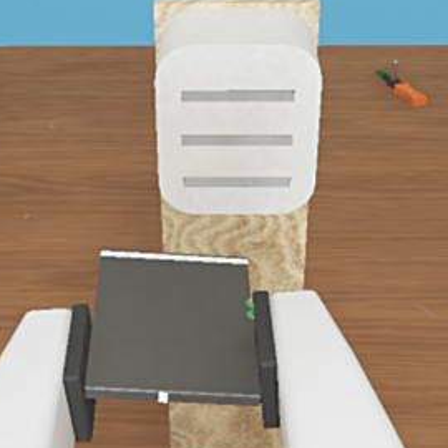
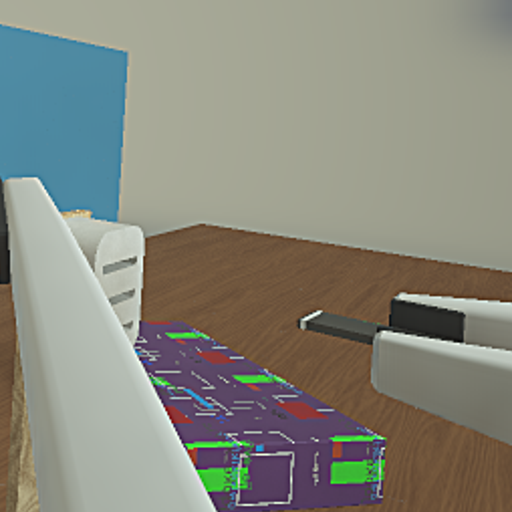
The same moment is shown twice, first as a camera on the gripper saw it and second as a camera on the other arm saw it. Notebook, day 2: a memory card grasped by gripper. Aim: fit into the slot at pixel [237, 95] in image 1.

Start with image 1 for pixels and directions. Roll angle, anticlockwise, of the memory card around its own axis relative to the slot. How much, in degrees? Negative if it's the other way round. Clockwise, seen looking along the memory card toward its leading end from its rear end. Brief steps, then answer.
Across its leading end, its midline runs from (101, 253) to (246, 261)
Matched to the slot, that would run from (101, 258) to (246, 256)
So it's rolled about 5° clockwise
Answer: -5
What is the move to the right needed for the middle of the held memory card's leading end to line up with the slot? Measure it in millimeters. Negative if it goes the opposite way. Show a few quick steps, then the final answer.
Leading end at (174, 257), slot at (237, 95)
Gap along the axis ≈ 58.4 mm
Pushed straight in, it lands at (184, 100)
Its miss has a component of 53.0 px to the left
Scale that way ≈ 4.59 px/mm
Offset = 53.0 / 4.59 = 11.5 mm
Answer: 11.5
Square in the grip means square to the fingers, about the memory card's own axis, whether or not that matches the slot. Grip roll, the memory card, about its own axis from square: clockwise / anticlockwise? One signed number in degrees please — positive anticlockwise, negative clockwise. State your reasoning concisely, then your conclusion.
Across its leading end, its midline runs from (101, 253) to (246, 261)
Square in the fingers, that would run from (101, 262) to (246, 251)
So it's rolled about 9° clockwise
Answer: -9
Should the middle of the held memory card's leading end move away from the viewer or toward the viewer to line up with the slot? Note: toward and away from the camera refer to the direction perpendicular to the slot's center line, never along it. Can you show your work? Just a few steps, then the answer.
Image 1: leading end at (174, 257), slot at (237, 95)
Image 2: leading end at (306, 318), slot at (120, 265)
Let g be the gap along the axis, d the offset away from image 1's camera, and s the offset to the right in image 1
s ≈ -11.6 mm
In image 1 it looks 26.0 mm out along the axis: 0.44 g + 0.9 d + 0.06 s = 26.0
In image 2 it looks 48.6 mm out along the axis: 0.91 g + 0.08 d + 0.41 s = 48.6
Solving: g = 58.5 mm, d = 1.0 mm
Answer: toward
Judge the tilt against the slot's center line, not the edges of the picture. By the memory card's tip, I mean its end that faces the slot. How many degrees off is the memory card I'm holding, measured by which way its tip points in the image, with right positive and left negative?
-2°
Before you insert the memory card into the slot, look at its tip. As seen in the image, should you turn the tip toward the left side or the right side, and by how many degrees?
The right side, 2 degrees
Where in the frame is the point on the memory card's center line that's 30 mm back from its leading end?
(173, 387)
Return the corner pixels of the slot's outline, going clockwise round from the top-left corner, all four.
(180, 90), (295, 89), (294, 101), (181, 101)
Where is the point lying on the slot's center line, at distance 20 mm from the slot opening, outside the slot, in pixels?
(239, 139)
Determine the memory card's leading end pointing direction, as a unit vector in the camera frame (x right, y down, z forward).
[-0.02, -0.53, 0.85]
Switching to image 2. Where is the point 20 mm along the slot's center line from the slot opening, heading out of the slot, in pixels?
(180, 277)
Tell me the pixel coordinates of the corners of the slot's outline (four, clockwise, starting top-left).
(103, 266), (136, 256), (136, 264), (102, 275)
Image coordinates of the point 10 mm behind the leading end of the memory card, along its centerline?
(349, 328)
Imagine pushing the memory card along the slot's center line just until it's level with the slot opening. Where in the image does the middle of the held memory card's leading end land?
(103, 273)
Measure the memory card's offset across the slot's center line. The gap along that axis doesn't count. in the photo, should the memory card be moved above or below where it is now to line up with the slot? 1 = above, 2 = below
1
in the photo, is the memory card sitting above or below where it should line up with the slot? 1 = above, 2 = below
2
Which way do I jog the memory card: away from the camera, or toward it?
away
